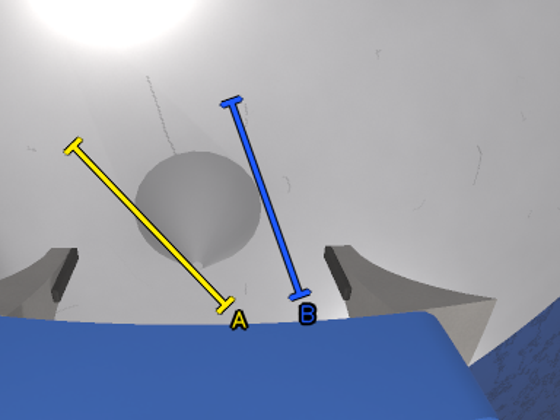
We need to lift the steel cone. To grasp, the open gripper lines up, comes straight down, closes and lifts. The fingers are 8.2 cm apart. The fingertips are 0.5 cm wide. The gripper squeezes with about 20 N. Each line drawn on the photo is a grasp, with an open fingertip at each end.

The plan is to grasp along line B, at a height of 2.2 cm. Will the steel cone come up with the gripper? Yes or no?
No
